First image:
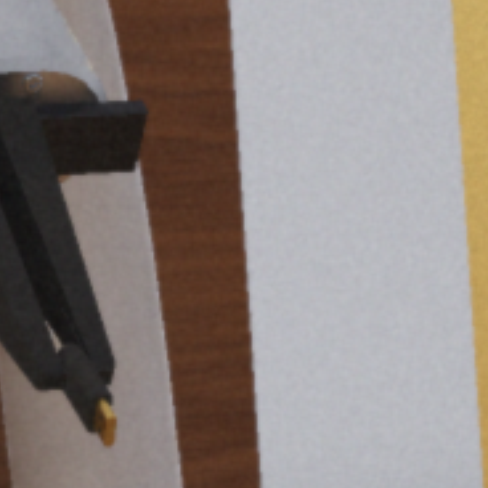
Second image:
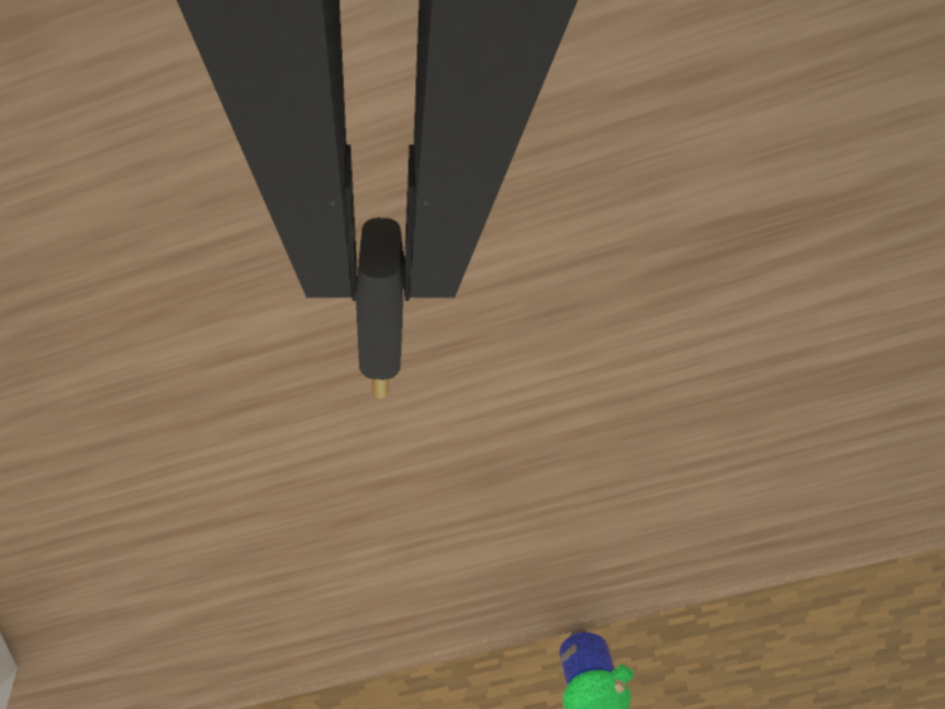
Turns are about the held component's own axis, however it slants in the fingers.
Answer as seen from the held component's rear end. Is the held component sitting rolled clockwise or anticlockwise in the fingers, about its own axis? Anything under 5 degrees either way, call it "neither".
neither
